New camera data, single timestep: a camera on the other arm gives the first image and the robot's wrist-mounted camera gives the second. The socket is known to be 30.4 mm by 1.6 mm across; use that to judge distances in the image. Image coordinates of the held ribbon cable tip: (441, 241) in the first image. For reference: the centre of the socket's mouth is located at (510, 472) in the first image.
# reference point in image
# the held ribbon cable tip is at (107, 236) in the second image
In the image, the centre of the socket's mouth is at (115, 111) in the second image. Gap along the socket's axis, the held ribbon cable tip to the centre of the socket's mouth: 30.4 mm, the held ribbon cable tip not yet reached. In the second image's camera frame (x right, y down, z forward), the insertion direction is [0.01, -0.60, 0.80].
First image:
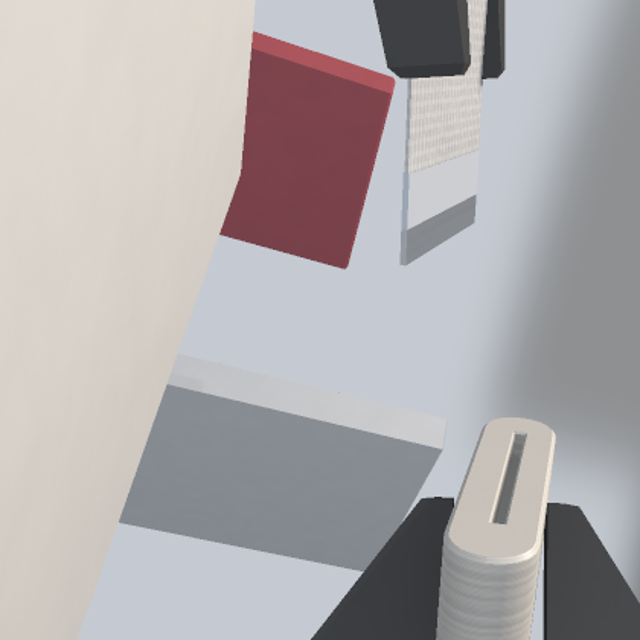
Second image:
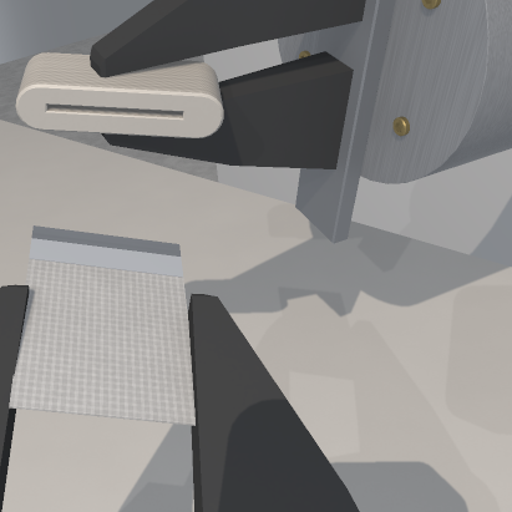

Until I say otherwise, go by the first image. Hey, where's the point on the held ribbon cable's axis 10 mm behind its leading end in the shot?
(446, 160)
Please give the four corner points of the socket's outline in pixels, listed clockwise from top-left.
(514, 432), (525, 433), (504, 523), (491, 521)
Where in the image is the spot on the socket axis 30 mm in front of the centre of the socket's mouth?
(532, 255)
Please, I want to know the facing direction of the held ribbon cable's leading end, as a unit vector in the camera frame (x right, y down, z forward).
[-0.09, 0.92, 0.38]
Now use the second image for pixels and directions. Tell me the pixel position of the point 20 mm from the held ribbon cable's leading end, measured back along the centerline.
(106, 305)
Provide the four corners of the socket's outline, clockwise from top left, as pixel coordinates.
(46, 104), (183, 112), (182, 118), (46, 111)
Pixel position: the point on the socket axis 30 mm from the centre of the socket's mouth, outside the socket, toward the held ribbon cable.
(110, 186)
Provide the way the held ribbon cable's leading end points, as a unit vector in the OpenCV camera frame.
[-0.02, -0.61, 0.79]
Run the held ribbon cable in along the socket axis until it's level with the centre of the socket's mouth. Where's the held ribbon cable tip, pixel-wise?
(112, 156)
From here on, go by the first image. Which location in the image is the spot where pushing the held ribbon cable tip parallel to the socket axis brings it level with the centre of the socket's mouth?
(427, 461)
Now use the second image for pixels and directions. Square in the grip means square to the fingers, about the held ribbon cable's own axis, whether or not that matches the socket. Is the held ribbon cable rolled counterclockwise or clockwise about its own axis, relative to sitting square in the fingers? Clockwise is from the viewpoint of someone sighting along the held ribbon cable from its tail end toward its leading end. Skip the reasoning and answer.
clockwise
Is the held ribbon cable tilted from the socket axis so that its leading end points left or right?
left
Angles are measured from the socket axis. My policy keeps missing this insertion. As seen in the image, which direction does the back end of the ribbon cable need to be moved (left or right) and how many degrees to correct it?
Left, 2 degrees
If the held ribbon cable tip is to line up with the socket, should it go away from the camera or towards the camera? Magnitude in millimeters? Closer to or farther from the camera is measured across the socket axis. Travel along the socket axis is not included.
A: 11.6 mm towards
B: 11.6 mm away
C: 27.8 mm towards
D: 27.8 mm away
A
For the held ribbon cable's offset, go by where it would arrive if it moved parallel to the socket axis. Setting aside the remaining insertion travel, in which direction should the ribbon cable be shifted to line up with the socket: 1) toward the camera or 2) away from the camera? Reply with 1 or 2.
1
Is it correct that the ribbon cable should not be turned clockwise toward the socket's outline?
Yes
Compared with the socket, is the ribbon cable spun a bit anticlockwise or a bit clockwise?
clockwise
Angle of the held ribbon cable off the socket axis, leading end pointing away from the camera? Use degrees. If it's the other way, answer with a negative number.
0
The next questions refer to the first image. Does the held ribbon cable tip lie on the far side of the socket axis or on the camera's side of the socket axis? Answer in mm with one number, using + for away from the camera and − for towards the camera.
+1.5
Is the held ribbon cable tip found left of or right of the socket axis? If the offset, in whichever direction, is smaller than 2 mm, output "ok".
left
